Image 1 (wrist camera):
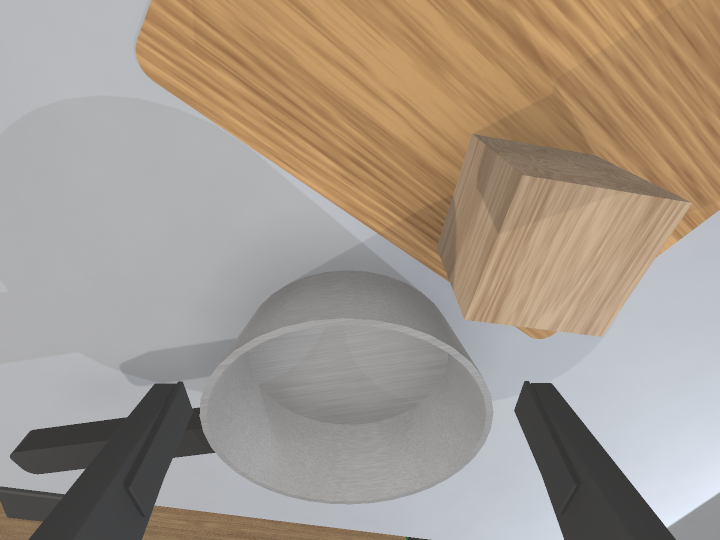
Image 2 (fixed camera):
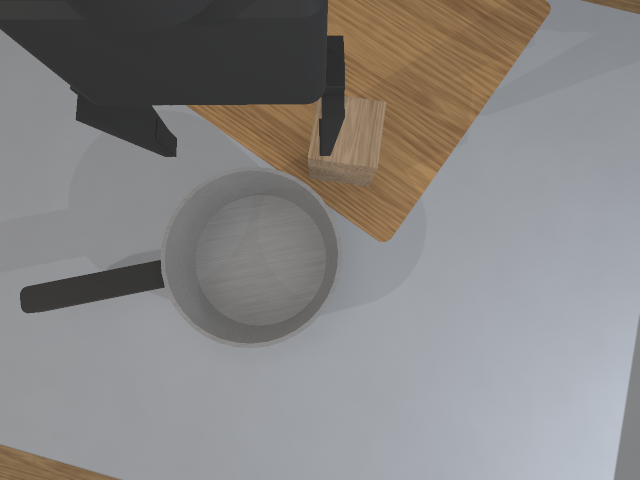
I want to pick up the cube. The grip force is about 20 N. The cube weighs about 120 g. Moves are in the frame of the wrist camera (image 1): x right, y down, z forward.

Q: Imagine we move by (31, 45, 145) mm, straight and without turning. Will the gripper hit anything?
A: Yes
